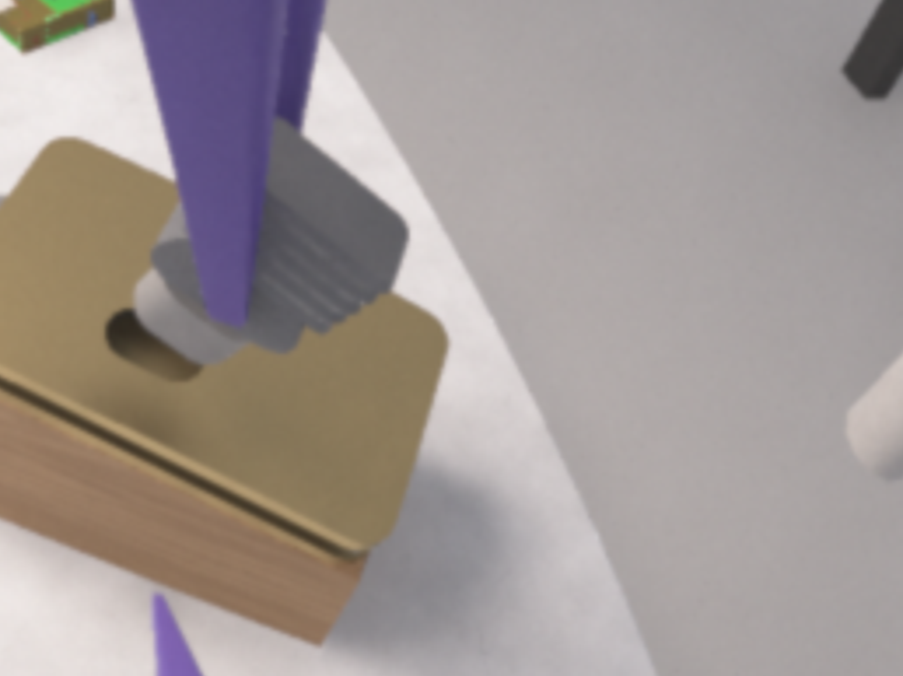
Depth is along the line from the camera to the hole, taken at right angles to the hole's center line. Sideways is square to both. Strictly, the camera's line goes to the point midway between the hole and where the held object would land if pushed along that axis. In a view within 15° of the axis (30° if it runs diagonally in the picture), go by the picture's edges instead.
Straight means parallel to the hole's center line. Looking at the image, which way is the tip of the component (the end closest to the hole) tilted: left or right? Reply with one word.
left
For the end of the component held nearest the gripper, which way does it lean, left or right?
right
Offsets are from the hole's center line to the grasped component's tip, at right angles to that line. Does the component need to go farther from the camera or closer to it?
Farther from the camera, by 8.0 mm.
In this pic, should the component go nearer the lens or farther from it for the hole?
Farther
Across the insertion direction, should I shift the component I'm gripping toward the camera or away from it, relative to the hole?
I should shift it away from the camera.
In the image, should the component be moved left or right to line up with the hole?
Left
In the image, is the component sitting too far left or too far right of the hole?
Right
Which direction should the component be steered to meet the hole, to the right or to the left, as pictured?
It should be steered to the left.
